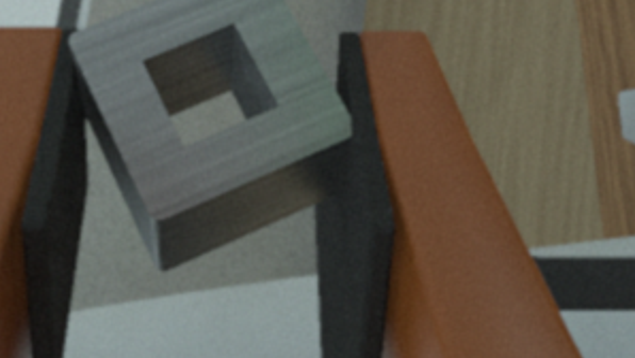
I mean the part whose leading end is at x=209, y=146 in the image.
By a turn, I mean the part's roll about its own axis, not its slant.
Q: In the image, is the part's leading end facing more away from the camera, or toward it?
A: away

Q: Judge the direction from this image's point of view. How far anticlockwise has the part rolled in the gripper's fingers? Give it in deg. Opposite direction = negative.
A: 25.7

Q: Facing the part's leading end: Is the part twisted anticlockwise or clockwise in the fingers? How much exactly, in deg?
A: clockwise, 25.7°

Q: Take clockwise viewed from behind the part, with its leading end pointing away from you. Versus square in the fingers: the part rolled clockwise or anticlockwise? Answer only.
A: anticlockwise
